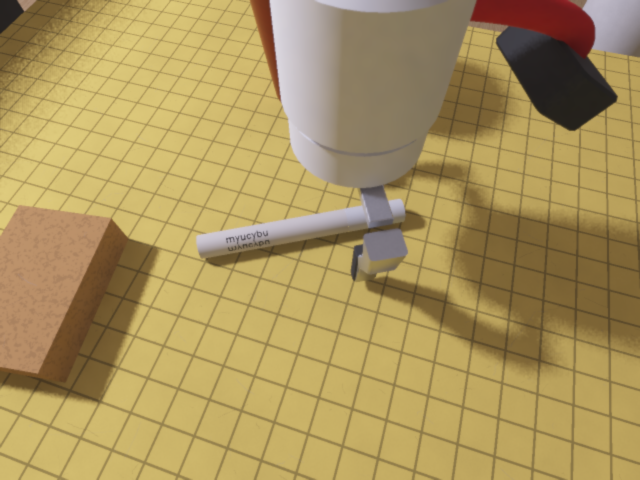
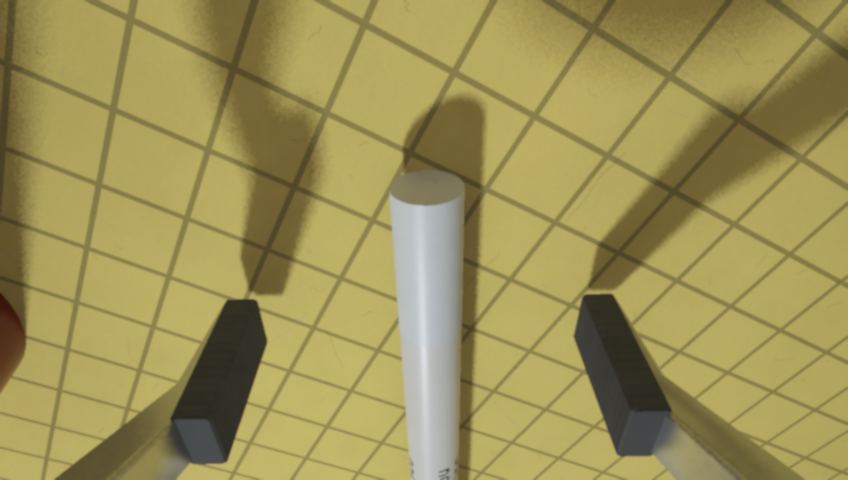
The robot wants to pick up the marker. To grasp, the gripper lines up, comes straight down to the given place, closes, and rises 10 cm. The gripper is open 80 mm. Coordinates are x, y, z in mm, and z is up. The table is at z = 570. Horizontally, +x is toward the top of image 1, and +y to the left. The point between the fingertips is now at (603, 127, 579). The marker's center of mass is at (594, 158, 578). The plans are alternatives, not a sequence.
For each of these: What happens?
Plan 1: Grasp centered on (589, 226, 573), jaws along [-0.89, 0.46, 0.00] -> A finger catches its edge, and pushes it aside.
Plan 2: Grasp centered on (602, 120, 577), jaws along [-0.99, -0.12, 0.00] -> It's held firmly, and lifts cleanly.
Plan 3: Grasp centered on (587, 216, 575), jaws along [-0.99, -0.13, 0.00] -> It's held firmly, and lifts cleanly.
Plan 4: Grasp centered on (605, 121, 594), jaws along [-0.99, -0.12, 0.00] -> The fingers miss it, and close on air.
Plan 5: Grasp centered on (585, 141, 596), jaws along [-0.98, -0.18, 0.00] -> The fingers miss it, and close on air.
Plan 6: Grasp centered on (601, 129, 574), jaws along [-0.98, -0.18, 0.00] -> It's held firmly, and lifts cleanly.
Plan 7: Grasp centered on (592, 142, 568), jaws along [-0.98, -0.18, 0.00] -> A finger hits the table on the way in.
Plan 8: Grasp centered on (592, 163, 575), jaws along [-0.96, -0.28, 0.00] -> It's held firmly, and lifts cleanly.
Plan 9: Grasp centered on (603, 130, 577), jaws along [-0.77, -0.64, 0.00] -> It's held firmly, and lifts cleanly.
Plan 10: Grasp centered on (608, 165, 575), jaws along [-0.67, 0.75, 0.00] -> A finger hits the marker on the way in.
